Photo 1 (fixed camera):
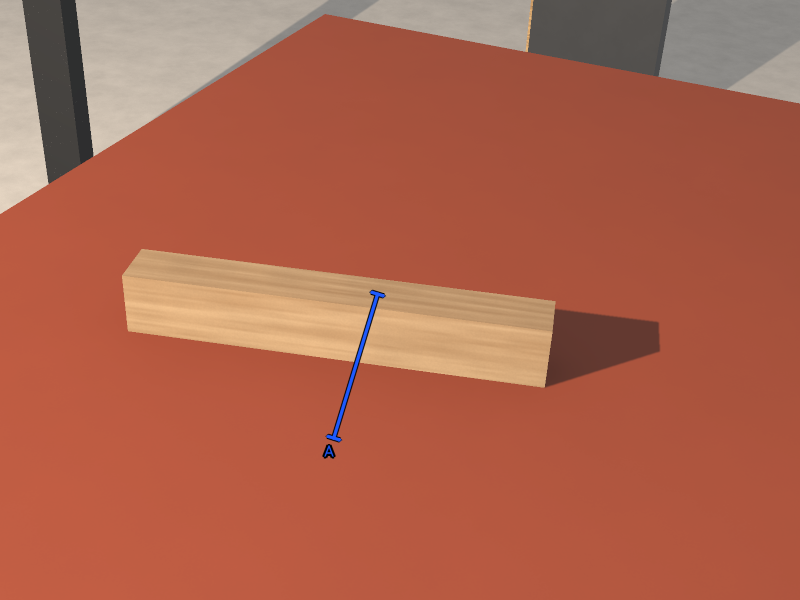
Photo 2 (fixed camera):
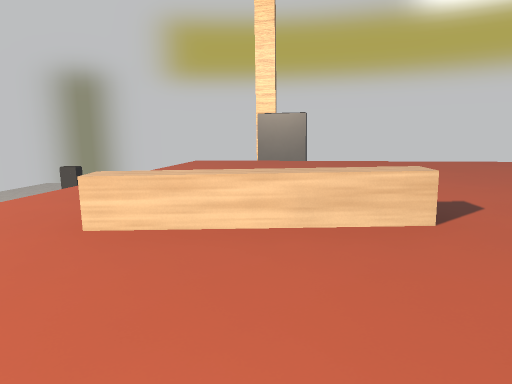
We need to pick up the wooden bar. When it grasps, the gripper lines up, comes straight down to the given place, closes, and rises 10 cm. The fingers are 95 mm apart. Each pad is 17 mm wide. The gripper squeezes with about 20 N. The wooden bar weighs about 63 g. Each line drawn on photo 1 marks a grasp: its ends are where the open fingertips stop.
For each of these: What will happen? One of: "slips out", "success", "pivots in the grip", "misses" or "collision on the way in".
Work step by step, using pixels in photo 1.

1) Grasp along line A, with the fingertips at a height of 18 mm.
Open fingertips: (333, 438) and (377, 294)
Way in: clear.
The fingers overlap it by 9 mm from their tips.
Width at the pads: 26 mm
Once gripped, the pads press on it head-on.
Weight: about 63 g
Center of mass: (337, 316), 15 mm horizontally from the middle of where it's gripped
The pads can hold that.
Answer: success
